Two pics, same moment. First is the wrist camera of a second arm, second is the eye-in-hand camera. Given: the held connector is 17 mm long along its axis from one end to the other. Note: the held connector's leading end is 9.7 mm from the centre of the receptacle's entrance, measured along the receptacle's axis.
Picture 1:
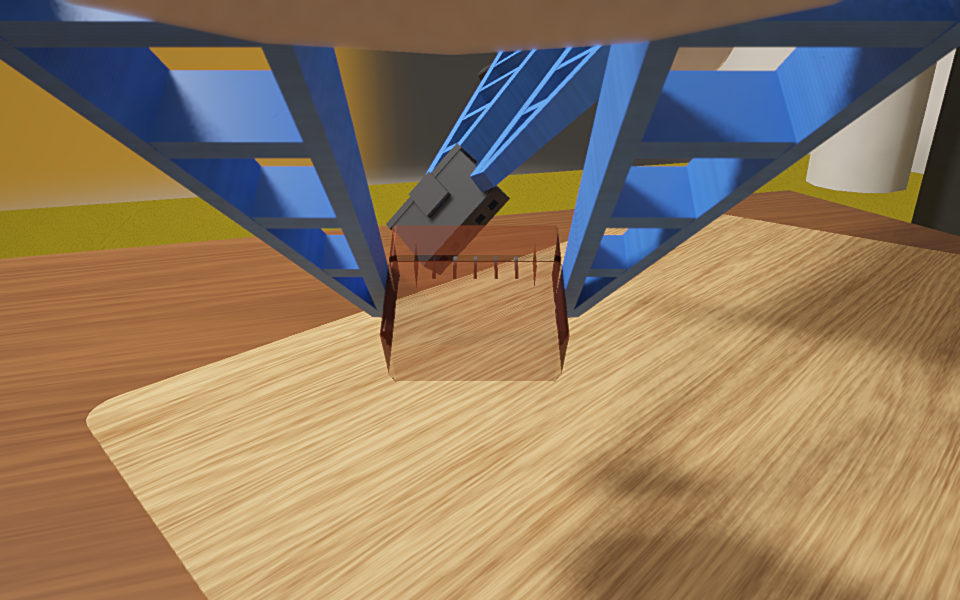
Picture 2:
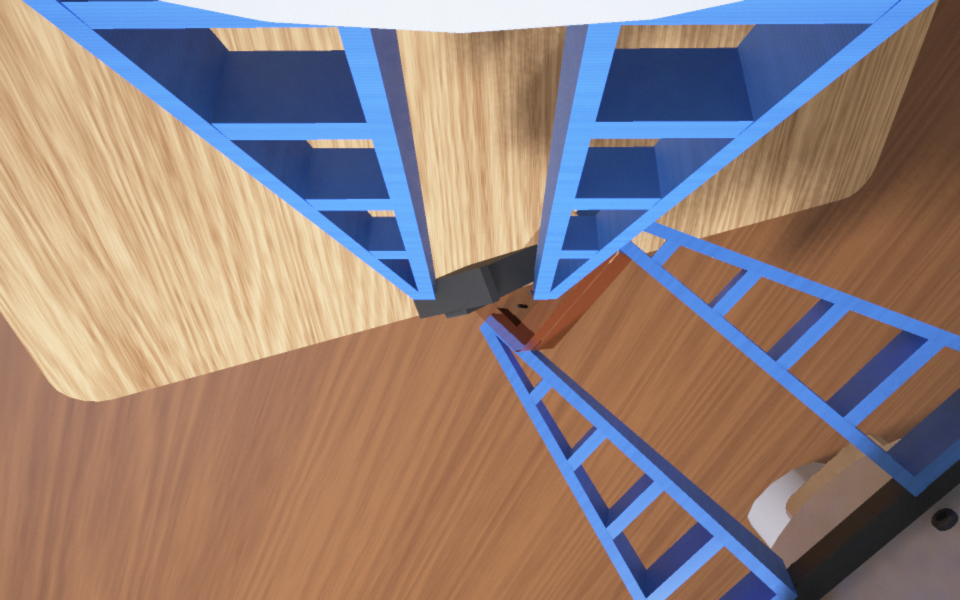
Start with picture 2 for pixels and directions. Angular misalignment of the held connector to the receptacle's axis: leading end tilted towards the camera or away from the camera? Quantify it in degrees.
Towards, 19°
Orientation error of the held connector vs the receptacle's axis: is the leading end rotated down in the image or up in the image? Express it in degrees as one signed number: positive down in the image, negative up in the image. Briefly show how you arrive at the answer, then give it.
Leading end at [505, 269]
10 mm back along its center line: [473, 283]
If it were straight, that would be at [487, 264]
The difference has a component of 21.6 px down in the image
At about 4.78 px/mm, that's 21.6 / 4.78 = 4.5 mm
Its tail end leans asin(4.5 / 10) = 27° that way, so its leading end points up in the image
Answer: -27
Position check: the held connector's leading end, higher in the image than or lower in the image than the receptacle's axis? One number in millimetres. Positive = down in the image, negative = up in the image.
-0.4
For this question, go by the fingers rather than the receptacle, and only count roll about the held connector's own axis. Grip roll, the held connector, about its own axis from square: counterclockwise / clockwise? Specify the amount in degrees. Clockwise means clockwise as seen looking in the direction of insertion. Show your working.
Across its leading end, its midline runs from [500, 255] to [510, 283]
Square in the fingers, that would run from [505, 255] to [505, 282]
So it's rolled about 29° counterclockwise
Answer: Counterclockwise, 29°
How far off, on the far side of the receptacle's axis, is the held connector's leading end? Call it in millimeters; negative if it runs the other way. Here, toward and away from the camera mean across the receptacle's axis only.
4.7
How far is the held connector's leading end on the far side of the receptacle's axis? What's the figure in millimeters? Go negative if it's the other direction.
4.7
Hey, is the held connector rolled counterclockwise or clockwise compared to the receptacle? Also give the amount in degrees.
Clockwise, 36°
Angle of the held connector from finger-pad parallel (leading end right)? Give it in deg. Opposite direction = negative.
44
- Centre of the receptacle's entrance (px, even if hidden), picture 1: [475, 252]
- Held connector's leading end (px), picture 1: [467, 232]
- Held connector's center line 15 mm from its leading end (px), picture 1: [434, 196]
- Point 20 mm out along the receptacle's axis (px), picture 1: [475, 187]
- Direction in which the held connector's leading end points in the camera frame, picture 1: [0.53, 0.64, -0.55]
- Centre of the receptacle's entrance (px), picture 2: [539, 278]
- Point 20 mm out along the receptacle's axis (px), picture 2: [506, 271]
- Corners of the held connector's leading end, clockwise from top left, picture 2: [468, 265], [537, 243], [548, 274], [478, 291]
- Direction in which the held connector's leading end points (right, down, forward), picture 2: [0.71, -0.34, 0.62]
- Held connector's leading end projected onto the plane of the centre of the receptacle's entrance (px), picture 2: [521, 272]
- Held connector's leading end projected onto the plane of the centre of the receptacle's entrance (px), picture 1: [466, 265]
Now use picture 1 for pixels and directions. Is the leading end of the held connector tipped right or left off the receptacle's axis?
Right
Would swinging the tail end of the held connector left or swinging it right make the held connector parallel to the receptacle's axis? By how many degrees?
Right, 32°
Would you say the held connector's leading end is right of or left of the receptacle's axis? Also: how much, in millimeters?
Left, 1.8 mm
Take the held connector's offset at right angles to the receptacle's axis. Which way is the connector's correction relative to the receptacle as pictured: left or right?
Right
